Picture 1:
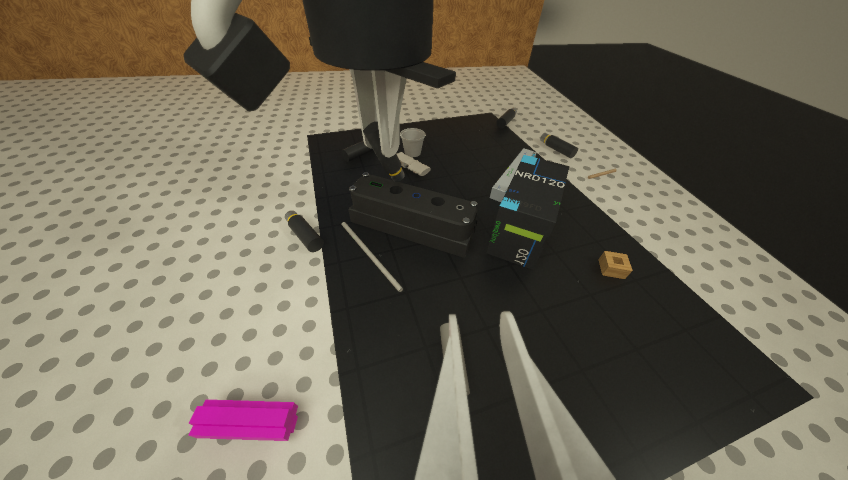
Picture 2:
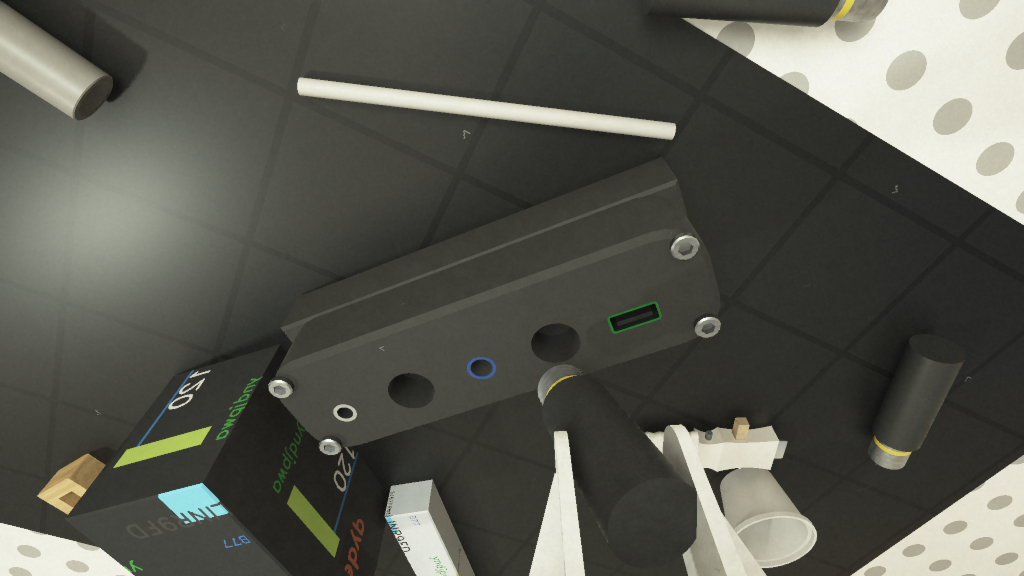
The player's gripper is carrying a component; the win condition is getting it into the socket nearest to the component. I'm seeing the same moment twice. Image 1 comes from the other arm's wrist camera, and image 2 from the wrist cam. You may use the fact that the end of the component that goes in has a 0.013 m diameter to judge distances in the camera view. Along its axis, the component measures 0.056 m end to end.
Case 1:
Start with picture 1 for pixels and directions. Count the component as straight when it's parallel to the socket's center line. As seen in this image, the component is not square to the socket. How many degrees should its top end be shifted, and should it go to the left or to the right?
21.2 degrees, to the right

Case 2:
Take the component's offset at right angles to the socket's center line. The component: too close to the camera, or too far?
Too far

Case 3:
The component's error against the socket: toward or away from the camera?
Away

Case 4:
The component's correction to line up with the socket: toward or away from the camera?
Toward

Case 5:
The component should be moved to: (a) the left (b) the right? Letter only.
a

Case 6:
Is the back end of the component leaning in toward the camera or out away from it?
toward
